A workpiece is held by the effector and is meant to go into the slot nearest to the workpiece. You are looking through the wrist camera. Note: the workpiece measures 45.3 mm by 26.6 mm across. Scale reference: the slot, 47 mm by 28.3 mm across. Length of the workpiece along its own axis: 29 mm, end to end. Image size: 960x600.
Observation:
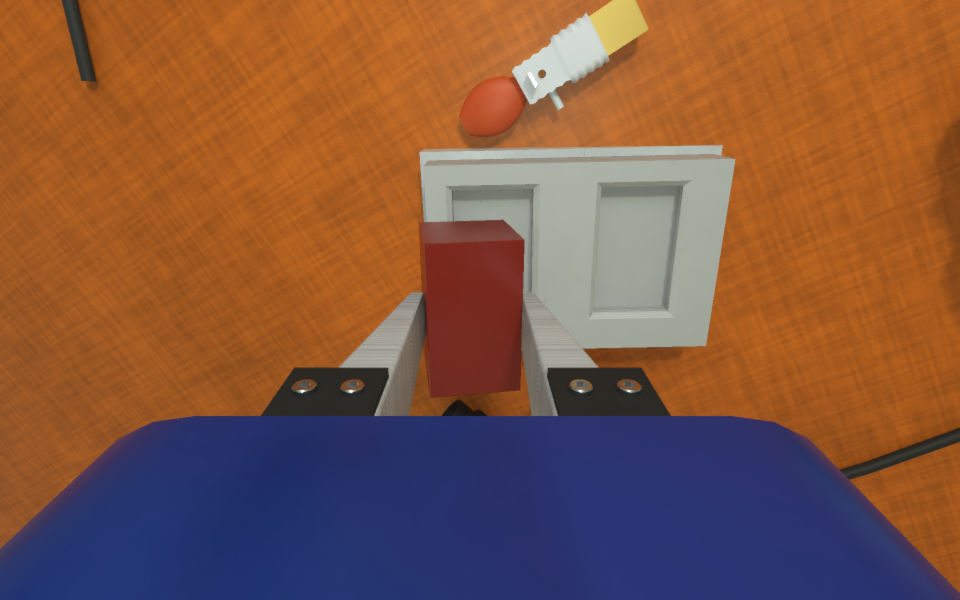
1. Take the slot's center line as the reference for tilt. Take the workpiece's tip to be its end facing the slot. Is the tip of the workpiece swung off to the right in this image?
No.
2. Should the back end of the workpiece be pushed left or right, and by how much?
Left, 9°
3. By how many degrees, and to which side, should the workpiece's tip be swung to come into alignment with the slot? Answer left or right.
9 degrees, right
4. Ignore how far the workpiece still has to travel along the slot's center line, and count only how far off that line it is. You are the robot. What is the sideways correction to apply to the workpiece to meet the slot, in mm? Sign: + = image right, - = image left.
+10.6 mm
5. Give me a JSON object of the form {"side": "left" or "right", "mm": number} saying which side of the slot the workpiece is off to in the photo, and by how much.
{"side": "left", "mm": 10.6}
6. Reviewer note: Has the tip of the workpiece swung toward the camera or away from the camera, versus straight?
The tip has swung 2° away from the camera.
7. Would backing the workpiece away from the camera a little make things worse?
Yes
